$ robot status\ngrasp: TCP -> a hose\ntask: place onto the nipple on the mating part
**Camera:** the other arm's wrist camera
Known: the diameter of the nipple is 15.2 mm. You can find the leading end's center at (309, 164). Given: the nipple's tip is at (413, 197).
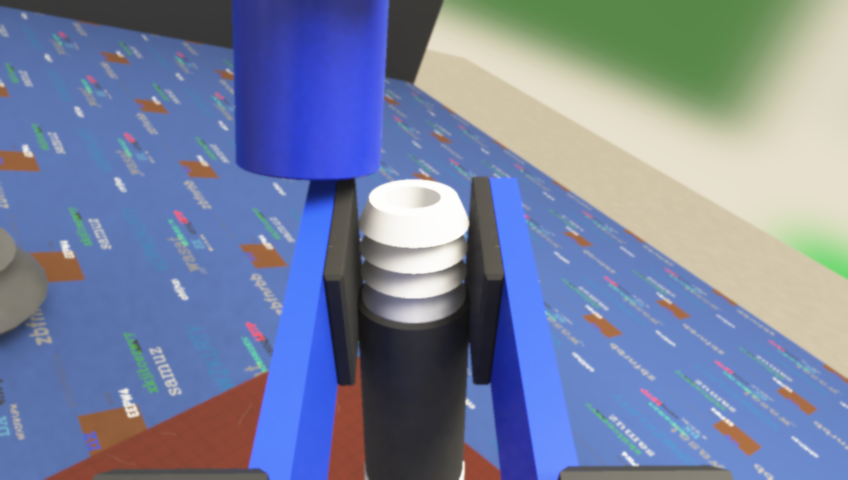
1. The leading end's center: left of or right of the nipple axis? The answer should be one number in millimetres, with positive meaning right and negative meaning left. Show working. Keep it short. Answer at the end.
Leading end at (309, 164), nipple at (413, 197)
Gap along the axis ≈ 2.7 mm
Pushed straight on, it lands at (310, 182)
Its miss has a component of 102.0 px left
Scale that way ≈ 7.25 px/mm
Offset = 102.0 / 7.25 = 14.1 mm
So: -14.1
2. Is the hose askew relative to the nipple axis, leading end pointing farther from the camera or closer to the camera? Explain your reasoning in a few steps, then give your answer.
If it were straight, the hose would be seen about 69° from end-on
It's seen about 78° from end-on
Its back end leans 78 - 69 = 9° farther from the camera, so its leading end points closer to the camera
So: Closer
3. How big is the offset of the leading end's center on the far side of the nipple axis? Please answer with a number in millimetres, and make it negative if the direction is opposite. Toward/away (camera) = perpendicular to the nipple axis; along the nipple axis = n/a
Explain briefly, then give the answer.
Leading end at (309, 164), nipple at (413, 197)
Gap along the axis ≈ 2.7 mm
Pushed straight on, it lands at (310, 182)
Its miss has a component of 18.2 px farther from the camera
Scale that way ≈ 2.83 px/mm
Offset = 18.2 / 2.83 = 6.4 mm
So: 6.4
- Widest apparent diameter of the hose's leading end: 144 px
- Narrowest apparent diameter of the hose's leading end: 29 px
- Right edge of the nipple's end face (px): (456, 195)
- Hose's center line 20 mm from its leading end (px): (311, 14)
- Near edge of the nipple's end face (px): (417, 215)
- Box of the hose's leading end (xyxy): [236, 151, 379, 180]
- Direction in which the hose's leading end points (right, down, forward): [-0.07, 0.95, 0.30]
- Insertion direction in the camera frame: [0.00, 0.89, 0.46]
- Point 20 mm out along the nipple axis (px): (413, 44)
